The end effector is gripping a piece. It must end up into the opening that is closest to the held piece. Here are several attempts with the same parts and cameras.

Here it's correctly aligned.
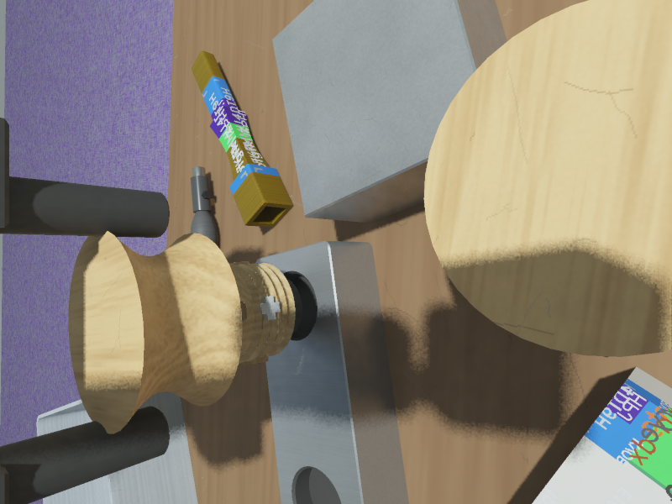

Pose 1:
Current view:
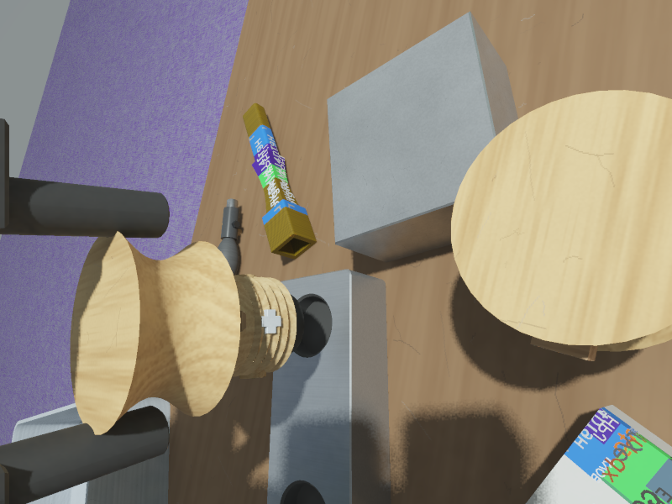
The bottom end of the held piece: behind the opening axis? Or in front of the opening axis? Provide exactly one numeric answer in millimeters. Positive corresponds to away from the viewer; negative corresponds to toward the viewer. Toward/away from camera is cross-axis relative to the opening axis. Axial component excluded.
-9.0
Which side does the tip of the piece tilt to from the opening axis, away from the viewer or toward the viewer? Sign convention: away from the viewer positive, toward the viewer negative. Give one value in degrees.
-3
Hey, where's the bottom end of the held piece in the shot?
(284, 323)
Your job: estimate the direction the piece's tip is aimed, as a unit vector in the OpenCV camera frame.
[0.70, 0.10, 0.71]

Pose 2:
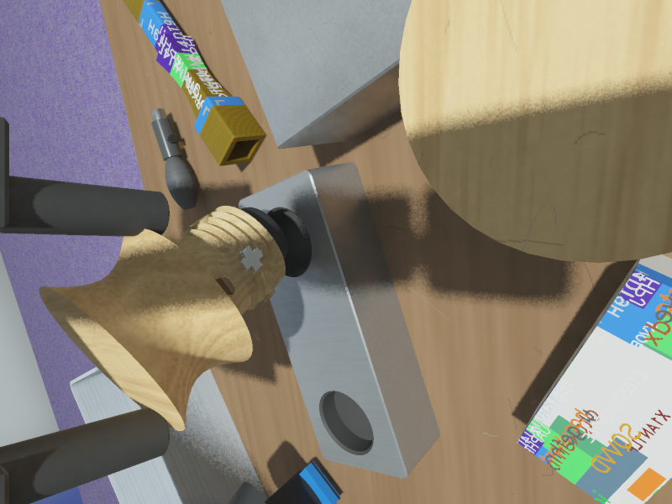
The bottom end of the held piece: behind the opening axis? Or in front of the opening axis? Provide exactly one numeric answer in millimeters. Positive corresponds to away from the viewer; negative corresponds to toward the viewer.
1.7
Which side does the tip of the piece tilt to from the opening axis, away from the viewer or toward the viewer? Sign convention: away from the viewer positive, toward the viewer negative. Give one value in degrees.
-4
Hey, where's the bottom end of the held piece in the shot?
(262, 233)
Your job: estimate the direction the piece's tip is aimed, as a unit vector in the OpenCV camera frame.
[0.55, -0.58, 0.60]

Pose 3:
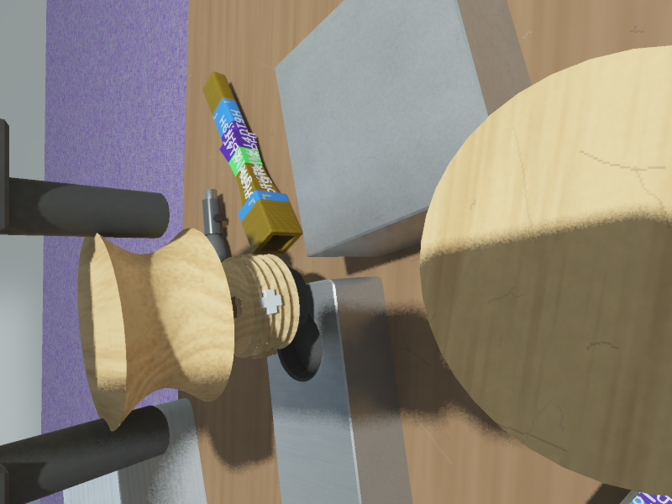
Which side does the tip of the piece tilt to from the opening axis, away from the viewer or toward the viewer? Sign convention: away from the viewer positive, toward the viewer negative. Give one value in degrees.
-4
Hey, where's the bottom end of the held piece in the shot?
(291, 298)
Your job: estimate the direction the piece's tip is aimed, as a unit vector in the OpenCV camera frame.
[0.76, -0.06, 0.65]

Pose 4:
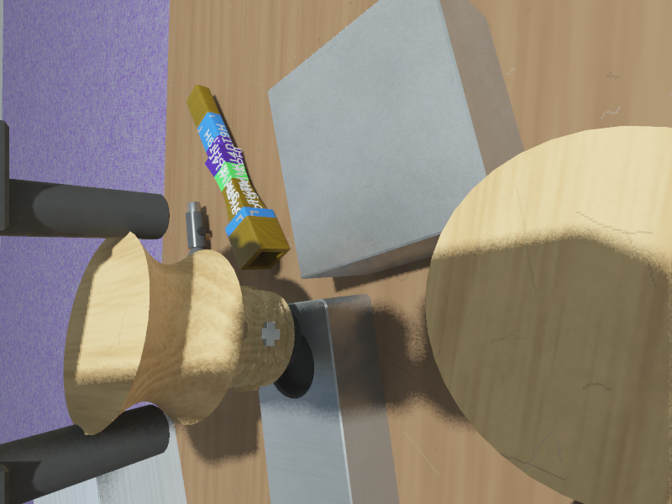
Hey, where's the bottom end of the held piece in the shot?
(280, 339)
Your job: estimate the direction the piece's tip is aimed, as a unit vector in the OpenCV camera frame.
[0.66, 0.20, 0.72]

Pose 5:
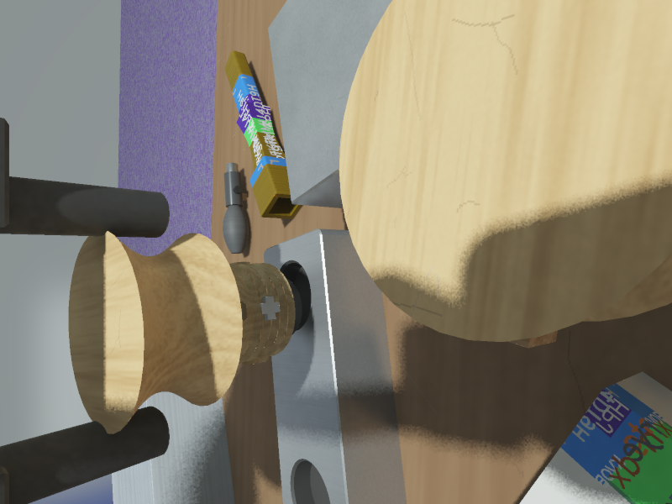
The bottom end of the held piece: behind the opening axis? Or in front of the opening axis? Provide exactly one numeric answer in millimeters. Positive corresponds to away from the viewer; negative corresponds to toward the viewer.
0.7
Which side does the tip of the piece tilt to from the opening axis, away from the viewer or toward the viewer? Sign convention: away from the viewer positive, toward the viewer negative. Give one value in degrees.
11
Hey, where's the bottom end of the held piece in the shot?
(281, 307)
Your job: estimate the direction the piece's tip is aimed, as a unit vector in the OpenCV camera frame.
[0.67, 0.00, 0.74]

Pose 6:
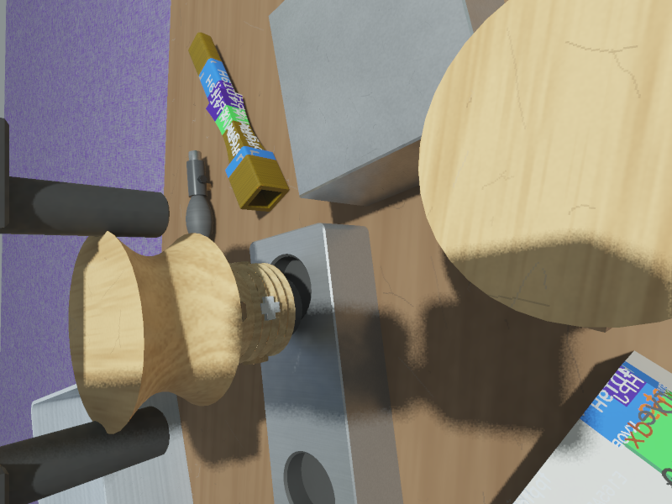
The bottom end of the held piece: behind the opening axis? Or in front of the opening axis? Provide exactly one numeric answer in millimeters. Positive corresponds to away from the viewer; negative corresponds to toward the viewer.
1.1
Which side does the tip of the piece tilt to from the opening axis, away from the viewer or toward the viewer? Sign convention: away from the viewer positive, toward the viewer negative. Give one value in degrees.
0
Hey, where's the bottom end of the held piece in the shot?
(281, 307)
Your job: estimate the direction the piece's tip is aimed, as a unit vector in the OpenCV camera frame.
[0.67, 0.00, 0.74]

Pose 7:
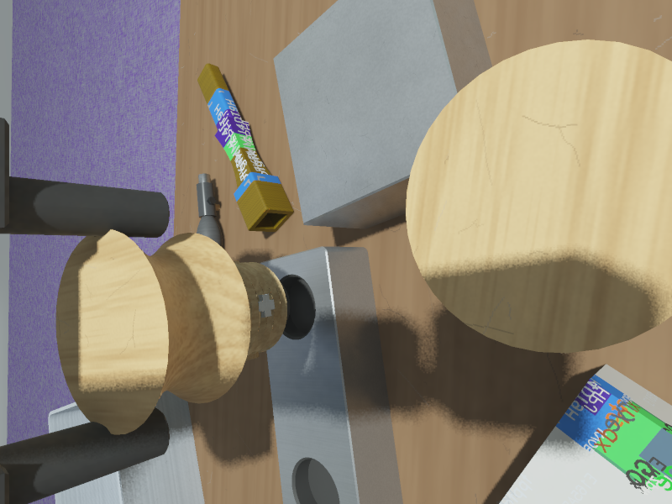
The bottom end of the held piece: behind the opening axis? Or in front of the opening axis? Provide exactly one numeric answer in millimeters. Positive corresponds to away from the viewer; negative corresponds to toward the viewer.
-0.8
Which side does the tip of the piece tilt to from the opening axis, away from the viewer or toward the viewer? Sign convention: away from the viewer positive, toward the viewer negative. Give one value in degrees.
10
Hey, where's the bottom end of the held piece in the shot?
(267, 304)
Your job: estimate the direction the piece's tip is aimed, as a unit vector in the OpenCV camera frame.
[0.54, 0.00, 0.84]
